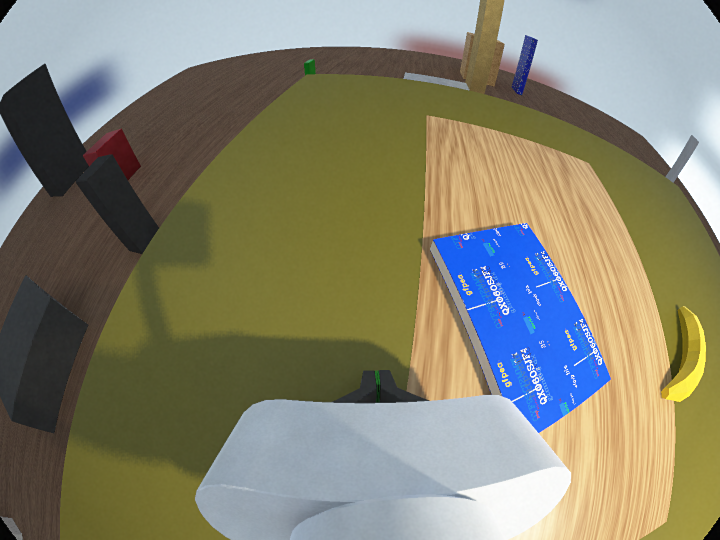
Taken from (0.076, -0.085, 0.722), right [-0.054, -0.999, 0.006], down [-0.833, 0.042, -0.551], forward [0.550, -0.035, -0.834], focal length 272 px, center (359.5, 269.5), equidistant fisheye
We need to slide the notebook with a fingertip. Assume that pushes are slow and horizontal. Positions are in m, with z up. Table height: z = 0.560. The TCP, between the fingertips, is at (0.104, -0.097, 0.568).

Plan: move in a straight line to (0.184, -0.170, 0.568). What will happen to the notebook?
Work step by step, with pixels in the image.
The push goes from (376, 379) to (464, 259).
In the image, it goes mostly up.
The center of mass is at (527, 315).
The push's line passes left of the center of mass.
Pushing up, left of the center of mass, turns it clockwise.
Answer: It slides, and turns clockwise by about 15° (seen from above).
